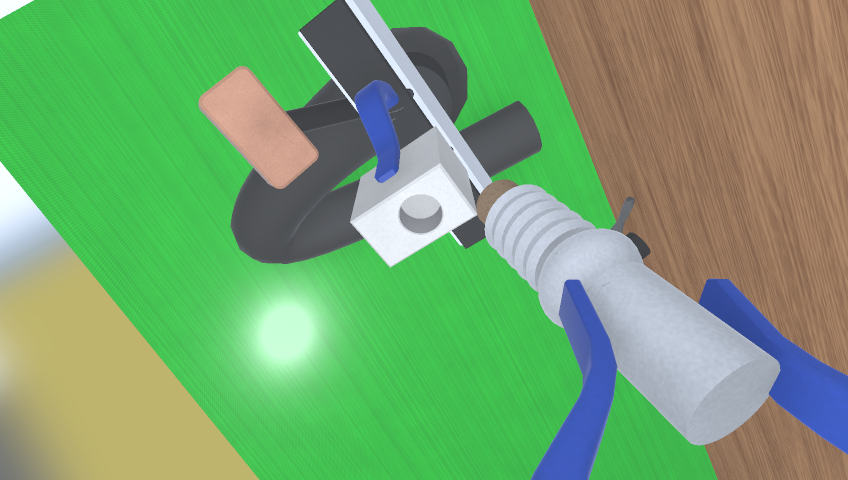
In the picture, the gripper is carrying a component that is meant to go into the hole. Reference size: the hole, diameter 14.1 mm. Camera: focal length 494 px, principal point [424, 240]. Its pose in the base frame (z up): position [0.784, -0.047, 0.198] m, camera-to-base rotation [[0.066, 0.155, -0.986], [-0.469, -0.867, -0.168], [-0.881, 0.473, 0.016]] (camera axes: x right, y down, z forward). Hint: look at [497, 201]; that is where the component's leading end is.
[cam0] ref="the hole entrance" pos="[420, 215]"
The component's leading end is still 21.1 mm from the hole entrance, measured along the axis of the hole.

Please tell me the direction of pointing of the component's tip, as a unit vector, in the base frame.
[-0.88, 0.46, 0.11]

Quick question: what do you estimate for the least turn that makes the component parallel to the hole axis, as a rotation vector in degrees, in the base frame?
[-8, -17, 9]

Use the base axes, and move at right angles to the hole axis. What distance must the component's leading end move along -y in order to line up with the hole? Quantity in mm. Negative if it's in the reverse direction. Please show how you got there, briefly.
Move right ≈ -23.1 mm, along [0.11, -0.31, -0.94]
Move to the far side ≈ 11.0 mm, along [-0.35, -0.90, 0.26]
y: -23.1 × -0.31 + 11.0 × -0.9 = -2.7 mm
Answer: +2.7

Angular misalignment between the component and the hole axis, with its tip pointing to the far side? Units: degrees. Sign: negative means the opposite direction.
-5

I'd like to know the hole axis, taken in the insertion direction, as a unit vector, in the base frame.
[-0.93, 0.30, -0.21]

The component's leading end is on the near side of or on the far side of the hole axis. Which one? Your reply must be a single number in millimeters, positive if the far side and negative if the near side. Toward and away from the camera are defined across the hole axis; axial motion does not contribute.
-11.0

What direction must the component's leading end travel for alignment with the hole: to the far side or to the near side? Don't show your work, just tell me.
Far side

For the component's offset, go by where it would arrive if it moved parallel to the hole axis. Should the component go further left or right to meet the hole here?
left

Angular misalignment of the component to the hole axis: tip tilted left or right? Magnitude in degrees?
Left, 20°

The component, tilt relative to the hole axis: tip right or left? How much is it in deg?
Left, 20°

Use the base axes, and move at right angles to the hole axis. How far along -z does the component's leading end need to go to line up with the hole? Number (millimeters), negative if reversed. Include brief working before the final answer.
Move right ≈ -23.1 mm, along [0.11, -0.31, -0.94]
Move to the far side ≈ 11.0 mm, along [-0.35, -0.90, 0.26]
z: -23.1 × -0.94 + 11.0 × 0.26 = 24.6 mm
Answer: -24.6
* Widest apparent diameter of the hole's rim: 43 px
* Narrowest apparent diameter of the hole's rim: 38 px
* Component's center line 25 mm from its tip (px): [550, 247]
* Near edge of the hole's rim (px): [416, 195]
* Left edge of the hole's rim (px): [399, 218]
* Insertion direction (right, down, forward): [-0.02, -0.50, 0.86]
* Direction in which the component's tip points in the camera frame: [-0.37, -0.48, 0.79]
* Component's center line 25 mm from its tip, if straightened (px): [513, 249]
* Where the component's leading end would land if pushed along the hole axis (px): [488, 172]
